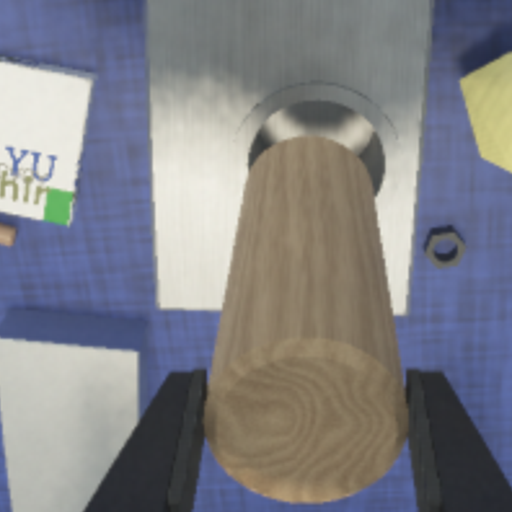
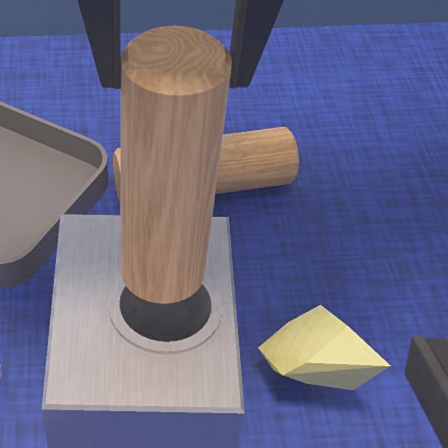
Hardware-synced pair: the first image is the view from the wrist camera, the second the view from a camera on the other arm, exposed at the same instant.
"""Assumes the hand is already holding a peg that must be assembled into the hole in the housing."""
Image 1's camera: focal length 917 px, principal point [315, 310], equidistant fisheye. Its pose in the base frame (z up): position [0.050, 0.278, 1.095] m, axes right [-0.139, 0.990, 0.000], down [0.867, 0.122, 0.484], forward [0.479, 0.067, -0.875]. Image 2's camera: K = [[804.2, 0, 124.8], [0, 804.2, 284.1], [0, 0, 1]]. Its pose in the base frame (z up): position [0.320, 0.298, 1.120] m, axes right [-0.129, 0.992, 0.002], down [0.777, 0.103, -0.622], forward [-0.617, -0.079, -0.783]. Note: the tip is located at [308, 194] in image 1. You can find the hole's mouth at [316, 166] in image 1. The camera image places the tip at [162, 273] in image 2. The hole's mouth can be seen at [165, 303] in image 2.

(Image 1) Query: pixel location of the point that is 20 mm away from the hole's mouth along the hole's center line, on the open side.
[316, 194]

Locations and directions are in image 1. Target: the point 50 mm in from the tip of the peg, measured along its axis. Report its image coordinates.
[307, 290]

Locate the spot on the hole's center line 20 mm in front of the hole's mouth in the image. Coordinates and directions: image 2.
[167, 271]

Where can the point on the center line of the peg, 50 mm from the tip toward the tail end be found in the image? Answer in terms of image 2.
[168, 174]

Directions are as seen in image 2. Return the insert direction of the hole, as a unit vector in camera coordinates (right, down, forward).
[0.00, 0.62, 0.78]

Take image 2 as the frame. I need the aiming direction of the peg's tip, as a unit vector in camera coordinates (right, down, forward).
[0.00, 0.62, 0.78]

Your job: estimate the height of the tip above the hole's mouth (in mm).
18.9 mm

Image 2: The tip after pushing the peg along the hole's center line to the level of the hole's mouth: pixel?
[160, 304]

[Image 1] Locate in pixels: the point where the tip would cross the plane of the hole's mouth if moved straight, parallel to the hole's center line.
[309, 167]

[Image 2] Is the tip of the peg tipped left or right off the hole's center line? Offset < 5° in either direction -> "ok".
ok

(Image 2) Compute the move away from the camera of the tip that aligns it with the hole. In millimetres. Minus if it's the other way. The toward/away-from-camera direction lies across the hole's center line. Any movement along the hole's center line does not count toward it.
+0.4

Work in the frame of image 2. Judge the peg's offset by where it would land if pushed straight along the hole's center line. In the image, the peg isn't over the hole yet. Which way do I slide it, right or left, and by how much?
Right, 1.9 mm

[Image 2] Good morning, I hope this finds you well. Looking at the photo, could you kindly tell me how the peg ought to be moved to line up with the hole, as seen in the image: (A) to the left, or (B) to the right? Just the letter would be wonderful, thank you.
B
